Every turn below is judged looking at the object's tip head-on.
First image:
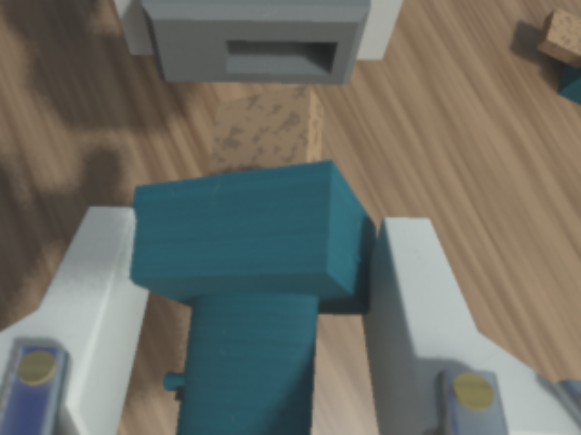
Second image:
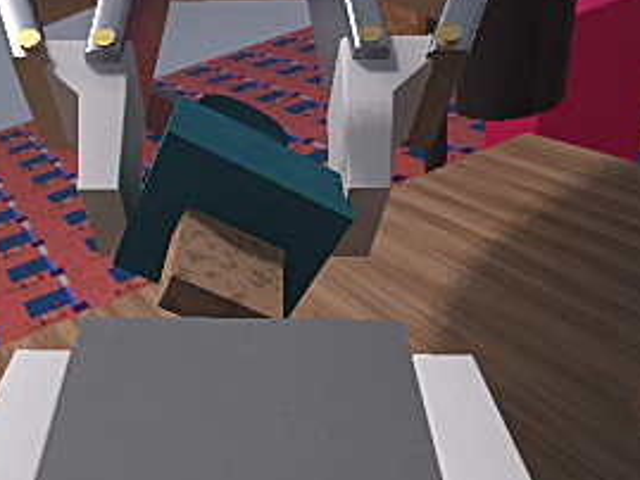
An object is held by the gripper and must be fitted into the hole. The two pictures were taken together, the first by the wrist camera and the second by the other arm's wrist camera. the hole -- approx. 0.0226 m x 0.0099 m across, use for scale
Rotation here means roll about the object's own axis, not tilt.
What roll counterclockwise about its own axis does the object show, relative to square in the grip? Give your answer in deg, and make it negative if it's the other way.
-26
